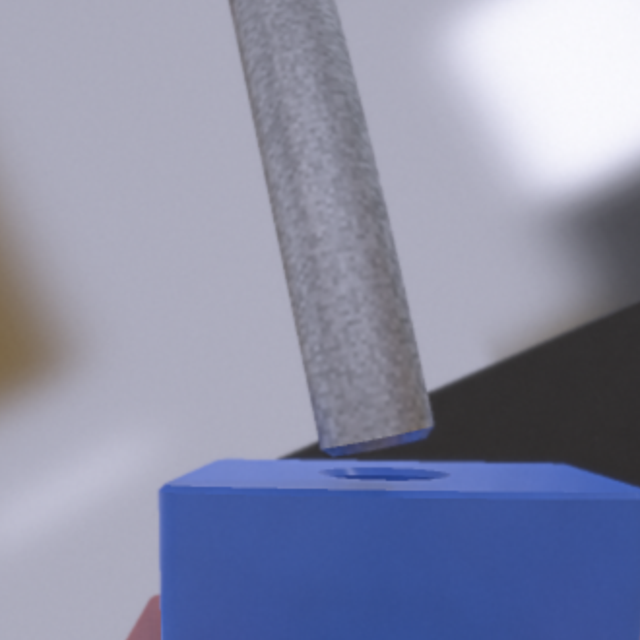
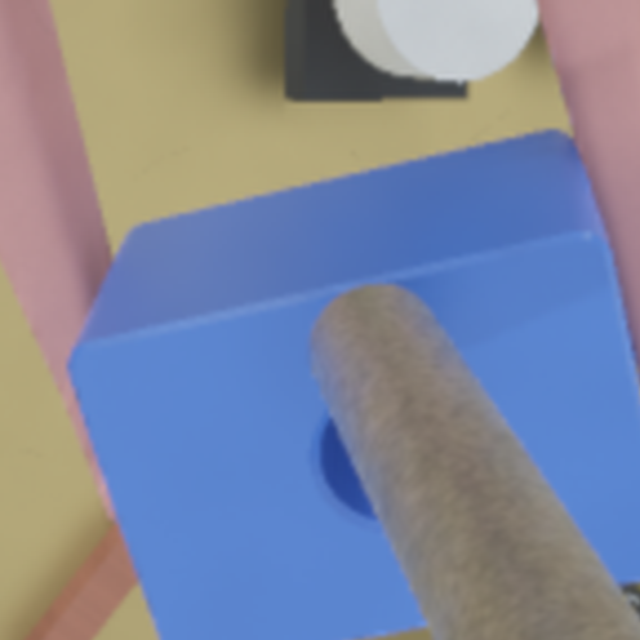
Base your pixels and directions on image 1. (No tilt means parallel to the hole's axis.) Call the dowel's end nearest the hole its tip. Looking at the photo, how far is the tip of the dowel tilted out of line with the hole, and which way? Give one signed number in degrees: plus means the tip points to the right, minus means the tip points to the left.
12.5°
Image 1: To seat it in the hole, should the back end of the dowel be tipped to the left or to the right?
right
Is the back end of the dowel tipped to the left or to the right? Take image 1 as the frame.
left
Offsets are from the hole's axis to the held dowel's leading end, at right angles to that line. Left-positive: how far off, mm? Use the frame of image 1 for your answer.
0.6 mm
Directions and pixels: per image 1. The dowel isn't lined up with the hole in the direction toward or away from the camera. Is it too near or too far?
Too near
